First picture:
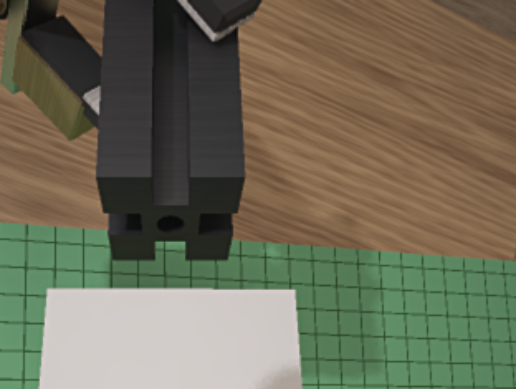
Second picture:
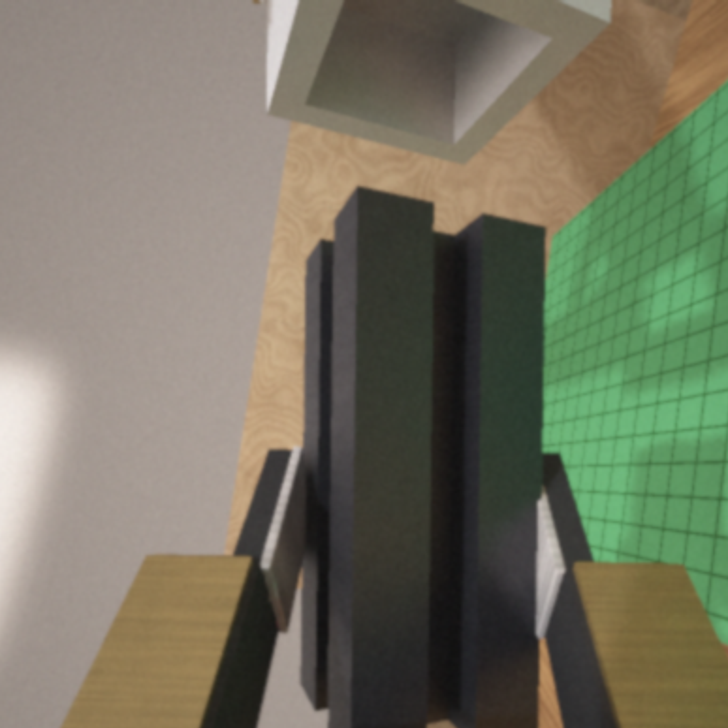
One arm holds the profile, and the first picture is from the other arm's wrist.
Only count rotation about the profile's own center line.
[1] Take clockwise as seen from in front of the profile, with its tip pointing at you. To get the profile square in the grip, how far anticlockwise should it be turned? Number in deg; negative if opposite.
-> -24

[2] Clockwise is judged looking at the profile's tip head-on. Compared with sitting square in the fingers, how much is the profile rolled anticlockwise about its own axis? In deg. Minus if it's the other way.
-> 24

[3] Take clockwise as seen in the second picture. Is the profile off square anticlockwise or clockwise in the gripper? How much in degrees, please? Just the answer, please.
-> 24° clockwise
